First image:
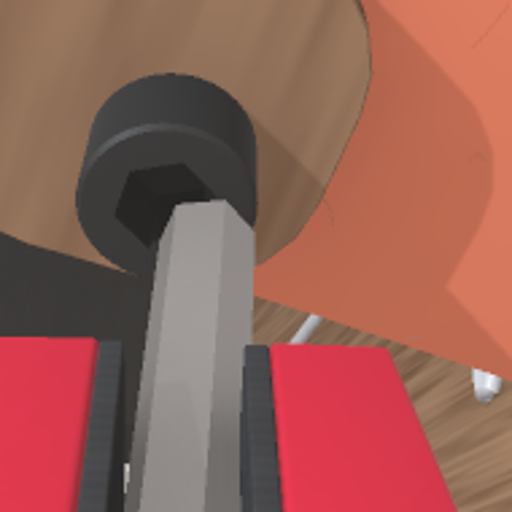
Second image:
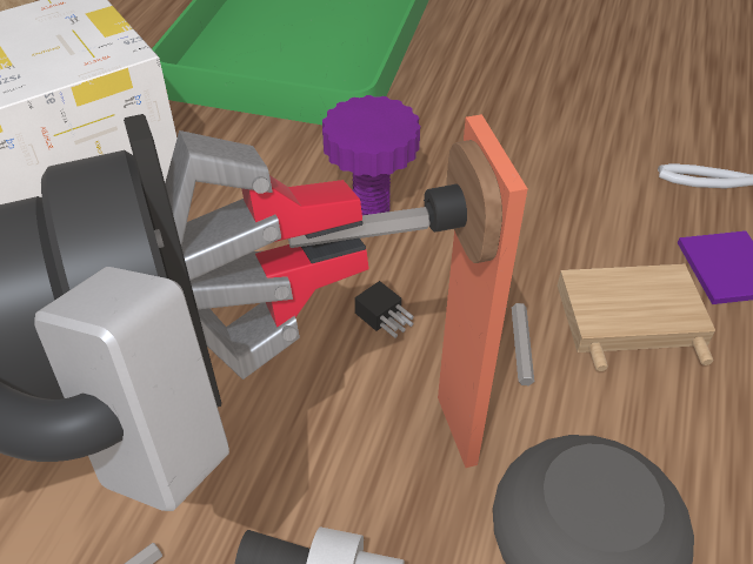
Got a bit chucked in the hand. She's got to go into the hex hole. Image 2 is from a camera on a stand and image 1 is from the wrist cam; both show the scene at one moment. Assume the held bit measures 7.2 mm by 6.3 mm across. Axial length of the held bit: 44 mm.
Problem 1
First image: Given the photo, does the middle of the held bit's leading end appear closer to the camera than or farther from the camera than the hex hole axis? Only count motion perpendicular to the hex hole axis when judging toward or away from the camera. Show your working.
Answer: The first image: leading end at (207, 233), hex hole at (166, 207)
The second image: leading end at (427, 217), hex hole at (430, 211)
Let g be the gap along the axis, d the offset away from the first image's camera, and s the offset to the right in the first image
s ≈ 3.2 mm
In the first image it looks 1.6 mm out along the axis: 0.49 g + 0.87 d - 0.03 s = 1.6
In the second image it looks 1.2 mm out along the axis: 0.97 g + 0.23 d + 0.13 s = 1.2
Solving: g = 0.4 mm, d = 1.7 mm
Answer: Farther

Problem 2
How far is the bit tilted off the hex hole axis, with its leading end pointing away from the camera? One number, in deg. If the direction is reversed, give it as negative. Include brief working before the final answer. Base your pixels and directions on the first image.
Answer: If it were straight, the bit would be seen about 31° from end-on
It's seen about 35° from end-on
Its tail end leans 35 - 31 = 4° farther from the camera, so its leading end points closer to the camera
Answer: -4

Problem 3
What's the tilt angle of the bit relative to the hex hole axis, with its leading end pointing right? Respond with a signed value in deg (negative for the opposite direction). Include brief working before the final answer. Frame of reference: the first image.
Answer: Leading end at (207, 233)
20 mm back along its center line: (192, 414)
If it were straight, that would be at (198, 397)
The difference has a component of 5.2 px left
At about 16.01 px/mm, that's 5.2 / 16.01 = 0.3 mm
Its tail end leans asin(0.3 / 20) = 1° that way, so its leading end points right
Answer: 1

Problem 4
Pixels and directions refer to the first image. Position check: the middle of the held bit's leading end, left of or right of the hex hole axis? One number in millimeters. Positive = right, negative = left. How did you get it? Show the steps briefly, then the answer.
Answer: Leading end at (207, 233), hex hole at (166, 207)
Gap along the axis ≈ 0.4 mm
Pushed straight in, it lands at (207, 231)
Its miss has a component of 43.2 px right
Scale that way ≈ 13.38 px/mm
Offset = 43.2 / 13.38 = 3.2 mm
Answer: 3.2

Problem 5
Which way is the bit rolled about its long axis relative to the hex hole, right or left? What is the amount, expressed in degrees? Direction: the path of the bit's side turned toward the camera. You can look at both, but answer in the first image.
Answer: Right, 2°
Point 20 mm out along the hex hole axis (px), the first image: (148, 367)
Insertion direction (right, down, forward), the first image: [0.05, -0.71, 0.70]
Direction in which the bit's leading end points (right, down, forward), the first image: [0.07, -0.76, 0.65]
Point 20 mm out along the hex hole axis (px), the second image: (367, 222)
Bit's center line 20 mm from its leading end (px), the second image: (365, 226)
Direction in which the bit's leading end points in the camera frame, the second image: [0.98, -0.15, 0.13]
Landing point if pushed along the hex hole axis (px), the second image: (428, 217)
